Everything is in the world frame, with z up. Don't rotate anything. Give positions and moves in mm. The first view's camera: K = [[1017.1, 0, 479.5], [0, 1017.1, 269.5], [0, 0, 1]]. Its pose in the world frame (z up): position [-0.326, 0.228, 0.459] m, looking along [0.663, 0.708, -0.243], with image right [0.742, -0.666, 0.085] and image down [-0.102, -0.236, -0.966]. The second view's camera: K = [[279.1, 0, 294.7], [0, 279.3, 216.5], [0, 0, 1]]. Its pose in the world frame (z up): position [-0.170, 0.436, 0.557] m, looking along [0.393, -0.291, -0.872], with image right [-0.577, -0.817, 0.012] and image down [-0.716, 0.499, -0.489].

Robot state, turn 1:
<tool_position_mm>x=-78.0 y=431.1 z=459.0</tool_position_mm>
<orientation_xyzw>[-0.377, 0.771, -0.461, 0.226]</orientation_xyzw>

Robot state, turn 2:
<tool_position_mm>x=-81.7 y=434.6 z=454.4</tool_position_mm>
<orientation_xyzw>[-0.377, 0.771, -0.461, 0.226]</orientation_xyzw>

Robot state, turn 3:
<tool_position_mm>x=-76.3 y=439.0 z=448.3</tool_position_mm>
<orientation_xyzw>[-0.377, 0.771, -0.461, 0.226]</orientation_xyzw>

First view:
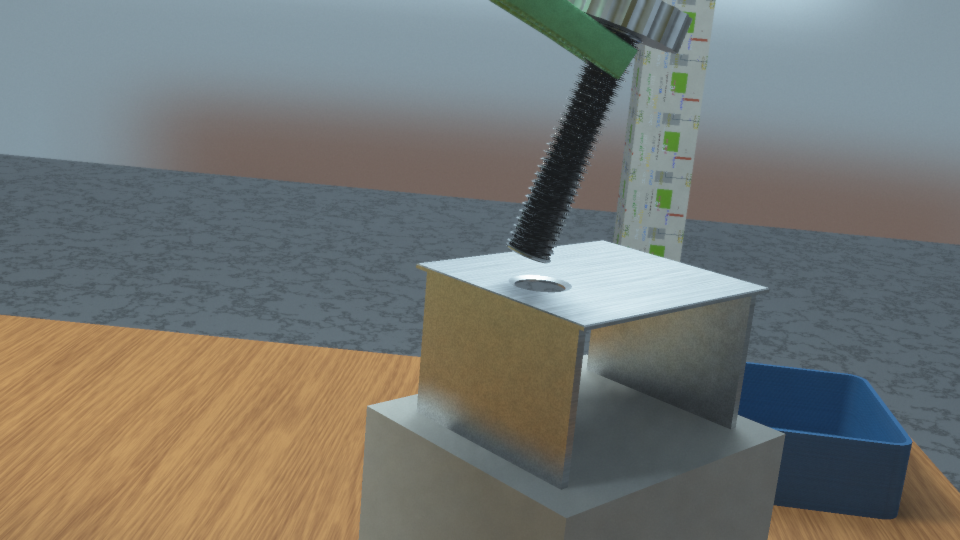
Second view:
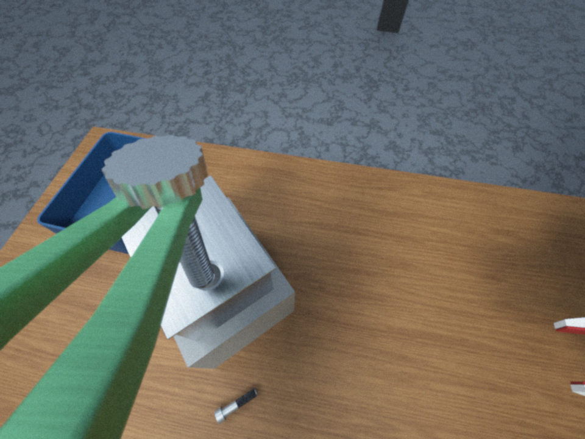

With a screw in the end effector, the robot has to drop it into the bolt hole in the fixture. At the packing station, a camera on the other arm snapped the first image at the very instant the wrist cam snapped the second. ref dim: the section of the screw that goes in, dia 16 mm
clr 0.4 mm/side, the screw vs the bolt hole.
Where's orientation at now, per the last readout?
[-0.377, 0.771, -0.461, 0.226]
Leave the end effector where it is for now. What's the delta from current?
x=0.0 y=0.0 z=0.0
